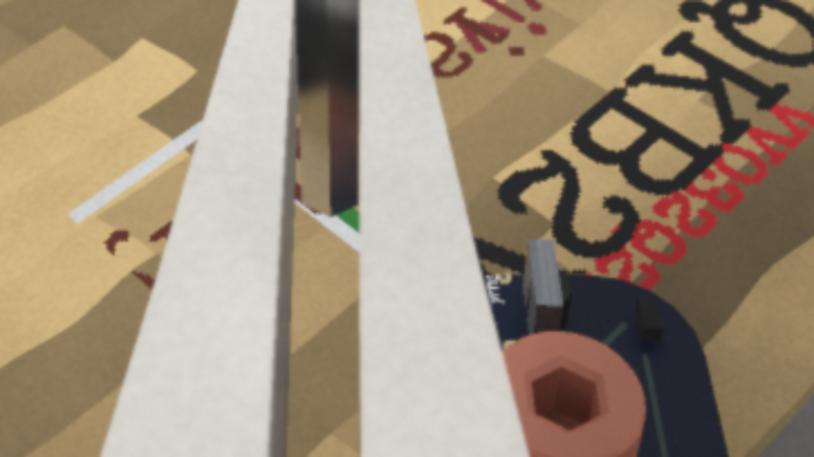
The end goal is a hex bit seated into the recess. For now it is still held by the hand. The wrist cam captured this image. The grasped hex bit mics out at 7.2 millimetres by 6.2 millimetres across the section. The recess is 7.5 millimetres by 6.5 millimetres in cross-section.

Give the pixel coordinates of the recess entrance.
(566, 393)
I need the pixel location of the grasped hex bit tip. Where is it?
(330, 193)
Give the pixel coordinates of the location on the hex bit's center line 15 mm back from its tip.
(329, 103)
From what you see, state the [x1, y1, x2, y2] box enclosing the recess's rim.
[532, 364, 600, 424]
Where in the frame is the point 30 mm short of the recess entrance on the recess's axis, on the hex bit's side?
(596, 198)
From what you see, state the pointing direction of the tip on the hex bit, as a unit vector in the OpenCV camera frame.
[0.07, 0.75, 0.65]
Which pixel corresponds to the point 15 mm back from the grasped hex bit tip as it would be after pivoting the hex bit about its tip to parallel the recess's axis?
(329, 98)
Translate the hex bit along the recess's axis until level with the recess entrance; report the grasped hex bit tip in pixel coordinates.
(331, 234)
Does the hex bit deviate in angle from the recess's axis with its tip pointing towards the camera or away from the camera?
Away
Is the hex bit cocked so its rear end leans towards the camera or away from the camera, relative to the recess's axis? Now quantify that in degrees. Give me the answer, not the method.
3° towards
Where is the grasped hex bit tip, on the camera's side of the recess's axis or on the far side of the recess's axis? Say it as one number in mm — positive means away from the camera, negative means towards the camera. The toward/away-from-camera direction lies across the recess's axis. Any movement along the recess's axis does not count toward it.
17.4
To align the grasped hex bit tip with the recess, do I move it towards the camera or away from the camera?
Towards
